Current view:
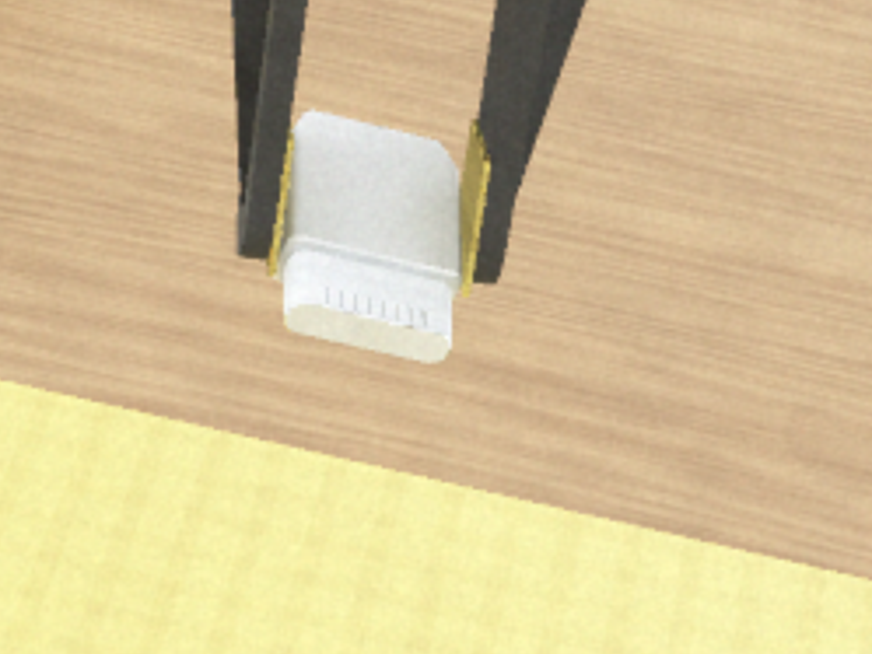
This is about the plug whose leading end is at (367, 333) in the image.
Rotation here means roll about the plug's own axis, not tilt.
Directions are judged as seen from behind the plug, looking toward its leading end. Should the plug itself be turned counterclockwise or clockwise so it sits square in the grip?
clockwise
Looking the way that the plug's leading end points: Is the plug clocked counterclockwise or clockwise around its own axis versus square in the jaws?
counterclockwise
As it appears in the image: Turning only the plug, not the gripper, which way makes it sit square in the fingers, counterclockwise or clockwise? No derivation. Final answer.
counterclockwise
